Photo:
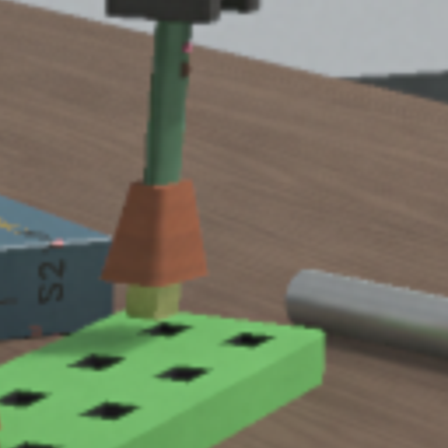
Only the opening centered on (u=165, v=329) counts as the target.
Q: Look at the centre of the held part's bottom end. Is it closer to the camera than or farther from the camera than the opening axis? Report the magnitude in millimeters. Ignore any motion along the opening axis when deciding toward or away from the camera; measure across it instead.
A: Unclear from this view: probably between 17.0 mm closer and 4.0 mm closer. A closer look or another angle would help.
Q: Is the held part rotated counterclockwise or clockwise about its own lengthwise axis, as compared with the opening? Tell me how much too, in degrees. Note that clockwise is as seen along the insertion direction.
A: Can't tell exactly from this view: probably between 7° clockwise and 22° counterclockwise. A closer look or another angle would help.
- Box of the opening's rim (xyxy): [136, 321, 195, 337]
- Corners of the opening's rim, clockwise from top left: (136, 333), (161, 321), (195, 326), (171, 337)
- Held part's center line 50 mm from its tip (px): (171, 49)
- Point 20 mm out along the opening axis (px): (169, 225)
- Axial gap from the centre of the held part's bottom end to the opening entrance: 4.1 mm
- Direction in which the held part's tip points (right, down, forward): [-0.08, 1.00, 0.03]
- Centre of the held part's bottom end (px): (151, 315)
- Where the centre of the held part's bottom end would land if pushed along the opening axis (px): (151, 337)
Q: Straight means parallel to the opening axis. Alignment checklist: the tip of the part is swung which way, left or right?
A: left
